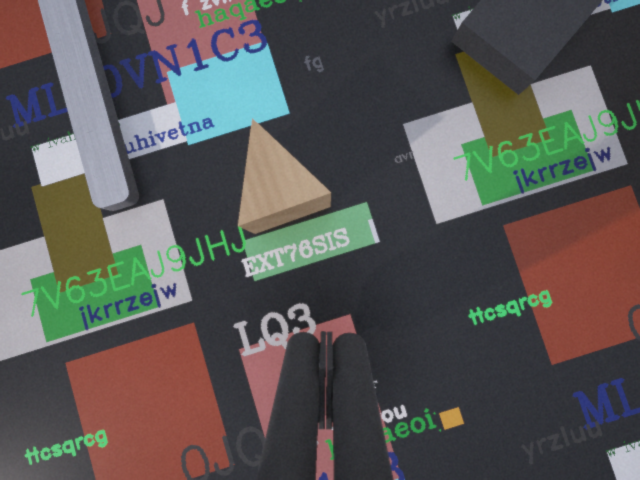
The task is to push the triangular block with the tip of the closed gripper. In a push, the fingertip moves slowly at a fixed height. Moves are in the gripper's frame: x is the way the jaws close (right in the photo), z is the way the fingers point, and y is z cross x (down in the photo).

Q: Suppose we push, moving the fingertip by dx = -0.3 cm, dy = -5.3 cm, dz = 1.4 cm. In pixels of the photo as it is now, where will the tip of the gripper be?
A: (319, 193)

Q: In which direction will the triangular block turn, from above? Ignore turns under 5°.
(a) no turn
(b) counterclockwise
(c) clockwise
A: b

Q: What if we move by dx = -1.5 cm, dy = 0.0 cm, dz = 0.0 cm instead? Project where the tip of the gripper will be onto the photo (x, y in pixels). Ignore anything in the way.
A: (280, 356)

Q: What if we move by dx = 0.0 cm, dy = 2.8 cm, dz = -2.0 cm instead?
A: (324, 479)
